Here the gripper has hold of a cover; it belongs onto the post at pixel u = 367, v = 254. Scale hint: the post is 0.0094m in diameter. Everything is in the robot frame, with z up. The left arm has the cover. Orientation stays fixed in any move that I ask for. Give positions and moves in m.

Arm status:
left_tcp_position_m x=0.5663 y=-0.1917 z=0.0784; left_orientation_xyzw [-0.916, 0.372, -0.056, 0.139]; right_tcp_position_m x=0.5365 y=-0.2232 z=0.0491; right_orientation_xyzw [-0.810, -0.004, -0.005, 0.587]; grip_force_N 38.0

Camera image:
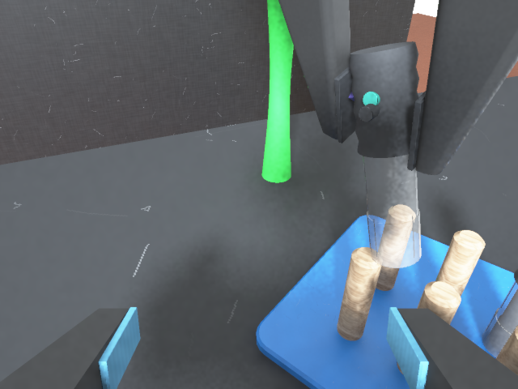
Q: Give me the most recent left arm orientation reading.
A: [-0.916, 0.372, -0.056, 0.139]
